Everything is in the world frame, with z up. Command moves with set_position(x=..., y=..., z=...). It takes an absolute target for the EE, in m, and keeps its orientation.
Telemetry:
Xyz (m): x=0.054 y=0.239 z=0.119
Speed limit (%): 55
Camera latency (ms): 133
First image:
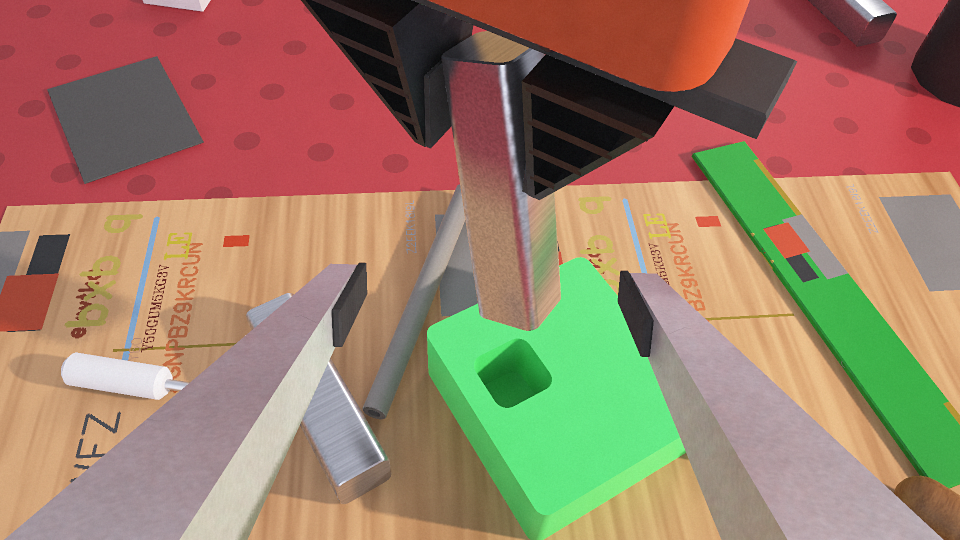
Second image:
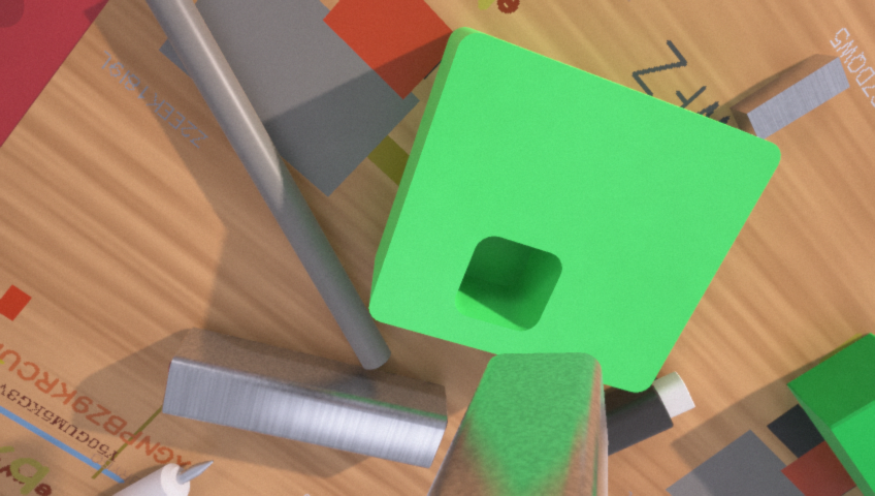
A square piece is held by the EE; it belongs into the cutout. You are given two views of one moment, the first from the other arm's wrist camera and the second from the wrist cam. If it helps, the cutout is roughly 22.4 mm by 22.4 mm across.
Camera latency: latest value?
133 ms
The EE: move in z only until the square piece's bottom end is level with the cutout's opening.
set_position(x=0.054, y=0.239, z=0.075)
